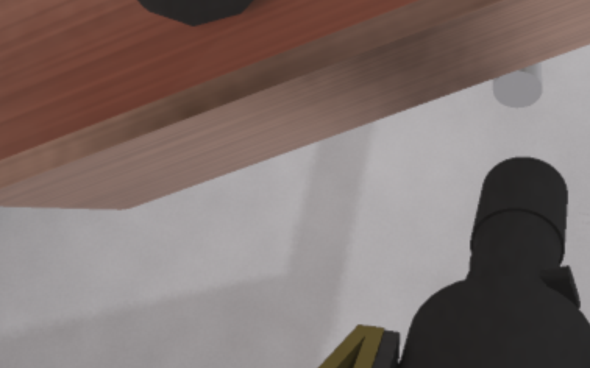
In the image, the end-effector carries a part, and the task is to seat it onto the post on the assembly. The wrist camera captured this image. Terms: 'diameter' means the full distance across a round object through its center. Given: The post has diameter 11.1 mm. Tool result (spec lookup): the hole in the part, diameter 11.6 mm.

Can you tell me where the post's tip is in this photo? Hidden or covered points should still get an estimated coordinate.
[517, 90]
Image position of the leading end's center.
[524, 193]
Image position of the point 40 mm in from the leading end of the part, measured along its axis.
[505, 330]
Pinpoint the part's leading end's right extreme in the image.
[568, 194]
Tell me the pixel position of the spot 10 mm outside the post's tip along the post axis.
[518, 122]
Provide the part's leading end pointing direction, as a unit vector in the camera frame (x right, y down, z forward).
[0.09, -0.52, 0.85]
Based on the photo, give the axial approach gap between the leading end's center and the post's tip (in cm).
3.56 cm
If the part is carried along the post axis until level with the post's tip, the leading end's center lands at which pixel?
[520, 68]
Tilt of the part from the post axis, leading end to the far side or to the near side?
far side
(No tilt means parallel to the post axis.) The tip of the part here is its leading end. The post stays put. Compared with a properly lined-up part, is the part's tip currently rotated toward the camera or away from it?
The tip is rotated 19° away from the camera.
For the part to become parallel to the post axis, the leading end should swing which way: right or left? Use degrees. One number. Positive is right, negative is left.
-5
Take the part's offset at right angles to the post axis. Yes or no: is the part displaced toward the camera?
Yes
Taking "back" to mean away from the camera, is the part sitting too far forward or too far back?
too far forward
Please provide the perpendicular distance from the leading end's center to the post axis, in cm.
0.65 cm
